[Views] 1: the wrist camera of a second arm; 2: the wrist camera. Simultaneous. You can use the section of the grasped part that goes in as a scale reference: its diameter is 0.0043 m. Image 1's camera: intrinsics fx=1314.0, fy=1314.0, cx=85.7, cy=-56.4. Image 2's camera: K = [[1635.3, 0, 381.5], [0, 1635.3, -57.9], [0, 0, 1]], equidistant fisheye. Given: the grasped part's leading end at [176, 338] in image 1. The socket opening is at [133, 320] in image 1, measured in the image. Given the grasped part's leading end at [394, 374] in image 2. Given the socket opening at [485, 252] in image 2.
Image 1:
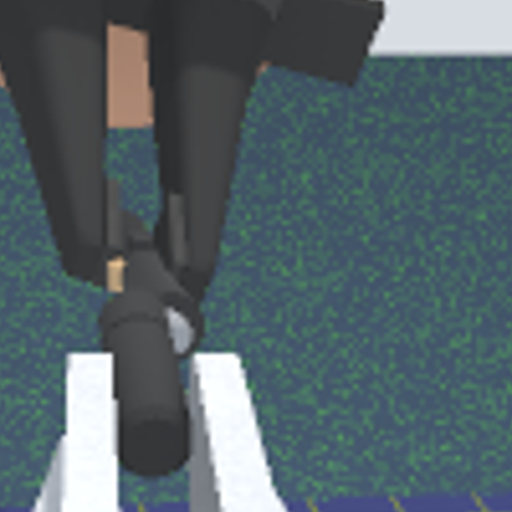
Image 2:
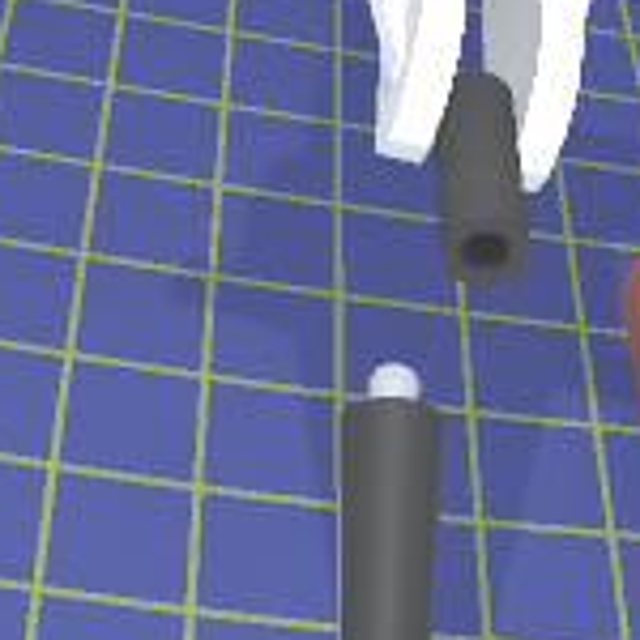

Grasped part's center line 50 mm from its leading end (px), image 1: [128, 249]
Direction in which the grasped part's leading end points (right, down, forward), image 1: [0.08, -0.01, -1.00]
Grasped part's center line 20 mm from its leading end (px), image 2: [387, 585]
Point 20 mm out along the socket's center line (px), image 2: [497, 414]
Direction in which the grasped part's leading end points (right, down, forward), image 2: [0.03, -0.68, 0.73]
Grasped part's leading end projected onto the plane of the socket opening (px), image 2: [393, 302]
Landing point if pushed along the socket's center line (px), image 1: [185, 381]
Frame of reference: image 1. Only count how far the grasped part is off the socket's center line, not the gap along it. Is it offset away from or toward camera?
Away
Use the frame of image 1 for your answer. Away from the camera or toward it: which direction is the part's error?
Away from the camera.
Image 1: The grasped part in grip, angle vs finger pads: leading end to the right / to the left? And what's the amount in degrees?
Left, 2°
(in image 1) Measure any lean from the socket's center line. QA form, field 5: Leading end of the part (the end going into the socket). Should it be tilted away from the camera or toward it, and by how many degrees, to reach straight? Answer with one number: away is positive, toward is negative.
13°
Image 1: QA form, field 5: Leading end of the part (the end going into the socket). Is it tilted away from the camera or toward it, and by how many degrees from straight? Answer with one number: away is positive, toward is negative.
-13°
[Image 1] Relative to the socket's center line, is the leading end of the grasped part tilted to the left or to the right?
Right
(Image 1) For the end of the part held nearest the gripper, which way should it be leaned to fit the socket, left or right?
right
